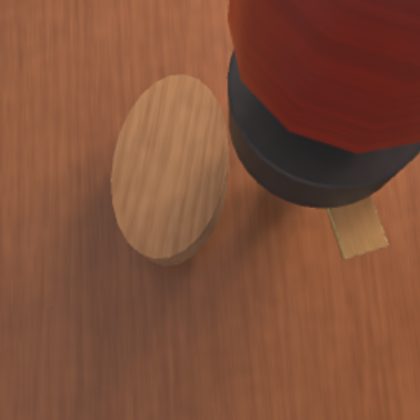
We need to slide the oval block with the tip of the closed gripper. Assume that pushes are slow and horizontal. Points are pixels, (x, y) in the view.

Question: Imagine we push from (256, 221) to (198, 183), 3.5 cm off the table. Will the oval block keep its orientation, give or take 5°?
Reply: Yes

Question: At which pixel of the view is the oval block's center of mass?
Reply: (173, 172)

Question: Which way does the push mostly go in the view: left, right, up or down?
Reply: left
